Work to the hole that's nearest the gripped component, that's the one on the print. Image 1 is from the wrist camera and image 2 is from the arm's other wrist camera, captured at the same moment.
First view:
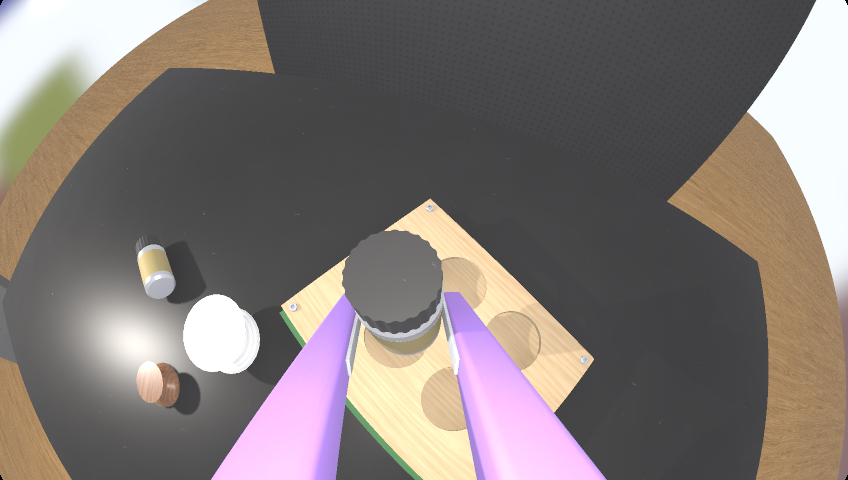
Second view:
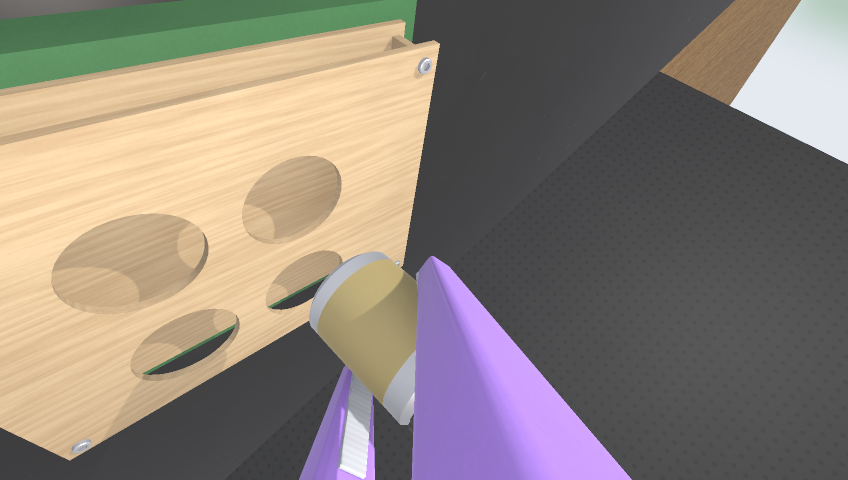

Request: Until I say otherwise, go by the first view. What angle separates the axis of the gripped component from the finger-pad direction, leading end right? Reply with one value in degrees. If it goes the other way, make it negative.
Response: 5

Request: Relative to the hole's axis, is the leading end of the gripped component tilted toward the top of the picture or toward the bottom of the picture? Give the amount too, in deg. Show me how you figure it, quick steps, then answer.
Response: Leading end at (406, 323)
30 mm back along its center line: (399, 298)
If it were straight, that would be at (407, 301)
The difference has a component of 2.5 px toward the top of the picture
At about 3.06 px/mm, that's 2.5 / 3.06 = 0.8 mm
Its tail end leans asin(0.8 / 30) = 2° that way, so its leading end points toward the bottom of the picture
Final answer: 2 degrees down

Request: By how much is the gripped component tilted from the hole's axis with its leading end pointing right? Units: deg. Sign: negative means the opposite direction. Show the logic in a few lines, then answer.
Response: Leading end at (406, 323)
30 mm back along its center line: (399, 298)
If it were straight, that would be at (407, 301)
The difference has a component of 8.8 px left
At about 3.23 px/mm, that's 8.8 / 3.23 = 2.7 mm
Its tail end leans asin(2.7 / 30) = 5° that way, so its leading end points right
Final answer: 5
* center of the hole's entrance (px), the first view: (396, 335)
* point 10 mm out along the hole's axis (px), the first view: (396, 332)
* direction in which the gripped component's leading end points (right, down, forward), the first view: [0.02, 0.51, 0.86]
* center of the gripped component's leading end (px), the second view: (347, 288)
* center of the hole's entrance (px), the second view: (295, 202)
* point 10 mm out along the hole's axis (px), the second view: (312, 222)
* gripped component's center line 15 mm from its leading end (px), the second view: (384, 323)
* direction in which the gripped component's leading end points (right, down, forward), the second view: [-0.71, -0.56, 0.42]
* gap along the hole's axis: 34.1 mm
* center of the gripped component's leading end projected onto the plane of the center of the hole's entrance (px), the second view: (285, 213)
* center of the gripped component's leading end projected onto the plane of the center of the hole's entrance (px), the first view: (405, 337)

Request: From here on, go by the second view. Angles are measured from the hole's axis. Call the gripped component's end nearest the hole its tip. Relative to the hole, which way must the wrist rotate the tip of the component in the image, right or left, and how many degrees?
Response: Right, 5 degrees

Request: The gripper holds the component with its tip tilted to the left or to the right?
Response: The tip is tilted to the left.
